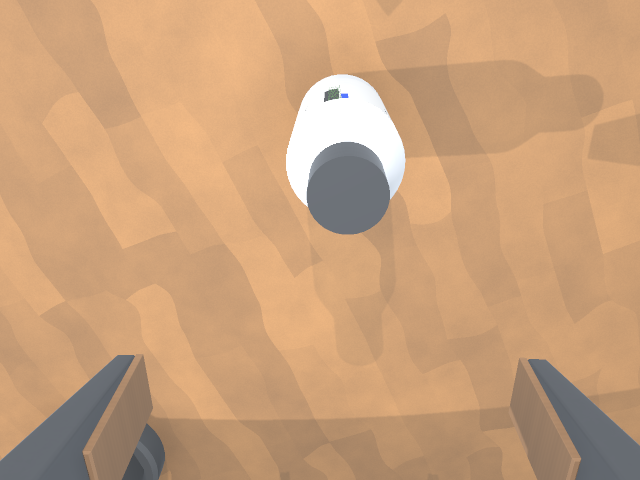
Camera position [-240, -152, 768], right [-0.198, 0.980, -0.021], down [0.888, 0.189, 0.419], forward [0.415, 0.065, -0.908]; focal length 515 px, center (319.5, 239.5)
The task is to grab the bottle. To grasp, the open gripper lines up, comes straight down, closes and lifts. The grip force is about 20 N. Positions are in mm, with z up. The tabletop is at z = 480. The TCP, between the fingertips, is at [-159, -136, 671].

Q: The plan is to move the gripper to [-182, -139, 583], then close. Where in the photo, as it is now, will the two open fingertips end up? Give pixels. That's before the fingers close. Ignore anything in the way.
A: [219, 175] and [452, 176]

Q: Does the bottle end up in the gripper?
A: Yes.

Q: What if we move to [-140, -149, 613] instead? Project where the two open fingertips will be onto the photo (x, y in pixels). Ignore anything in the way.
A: [158, 308] and [403, 310]
